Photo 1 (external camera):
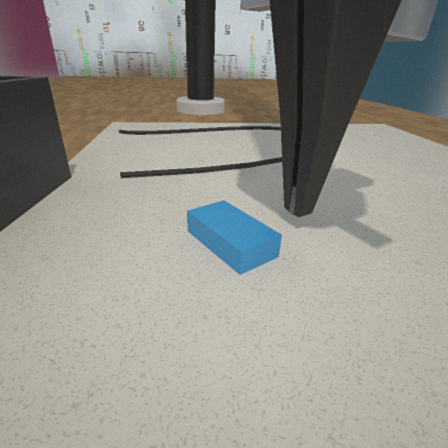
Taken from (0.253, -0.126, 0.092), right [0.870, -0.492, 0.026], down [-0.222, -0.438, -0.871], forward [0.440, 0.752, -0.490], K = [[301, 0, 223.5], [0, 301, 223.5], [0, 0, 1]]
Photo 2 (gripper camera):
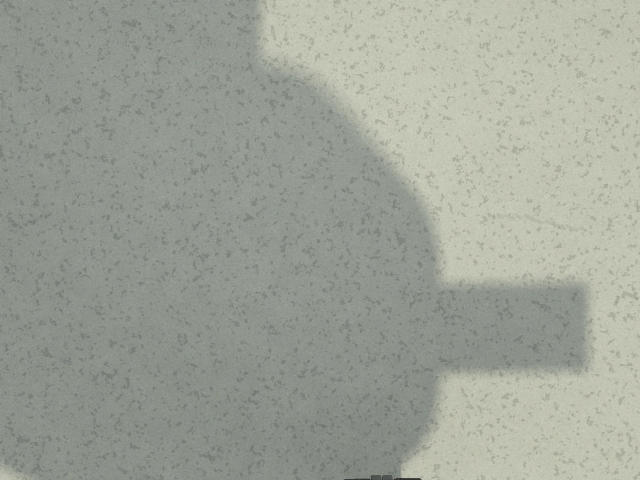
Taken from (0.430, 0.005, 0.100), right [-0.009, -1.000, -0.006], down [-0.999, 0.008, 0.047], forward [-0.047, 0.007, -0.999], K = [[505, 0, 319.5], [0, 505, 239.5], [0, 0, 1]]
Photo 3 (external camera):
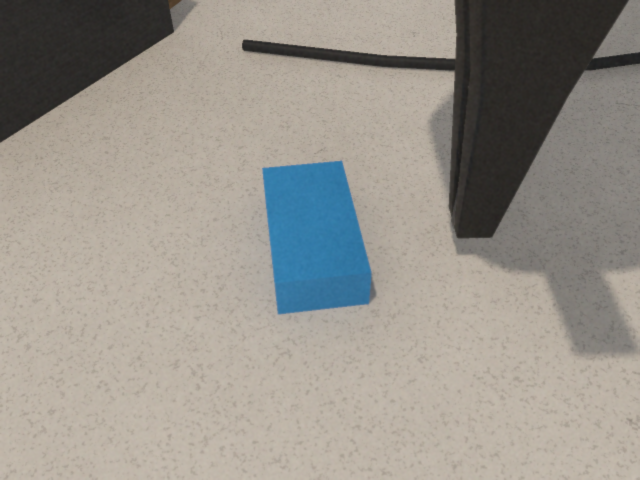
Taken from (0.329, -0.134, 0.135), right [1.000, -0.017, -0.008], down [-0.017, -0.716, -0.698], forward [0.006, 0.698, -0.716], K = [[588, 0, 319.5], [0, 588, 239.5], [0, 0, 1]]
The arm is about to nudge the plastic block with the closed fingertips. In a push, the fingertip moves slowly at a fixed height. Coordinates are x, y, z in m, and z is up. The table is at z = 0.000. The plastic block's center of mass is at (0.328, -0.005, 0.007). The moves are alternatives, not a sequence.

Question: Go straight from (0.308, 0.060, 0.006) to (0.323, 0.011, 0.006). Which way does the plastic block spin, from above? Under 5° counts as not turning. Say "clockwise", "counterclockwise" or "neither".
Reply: neither

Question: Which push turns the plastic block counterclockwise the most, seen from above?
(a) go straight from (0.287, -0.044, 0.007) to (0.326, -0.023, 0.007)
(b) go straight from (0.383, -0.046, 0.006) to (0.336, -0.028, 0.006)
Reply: (a)
